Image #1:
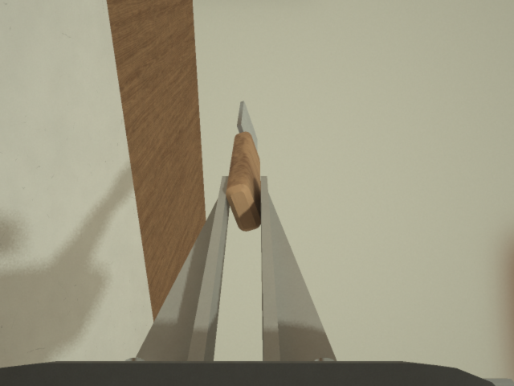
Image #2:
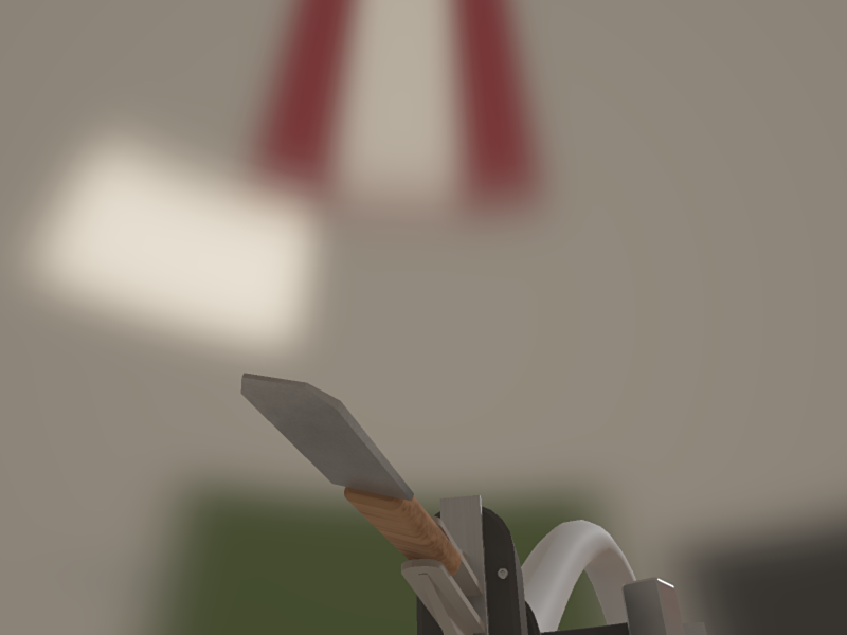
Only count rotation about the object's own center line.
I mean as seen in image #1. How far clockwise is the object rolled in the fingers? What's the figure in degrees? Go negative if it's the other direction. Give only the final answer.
-19
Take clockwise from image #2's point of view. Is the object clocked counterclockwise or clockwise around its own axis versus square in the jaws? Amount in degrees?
19° clockwise
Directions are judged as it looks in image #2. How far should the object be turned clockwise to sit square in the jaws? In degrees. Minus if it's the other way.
-19
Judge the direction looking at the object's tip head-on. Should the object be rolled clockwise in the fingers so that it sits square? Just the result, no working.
No
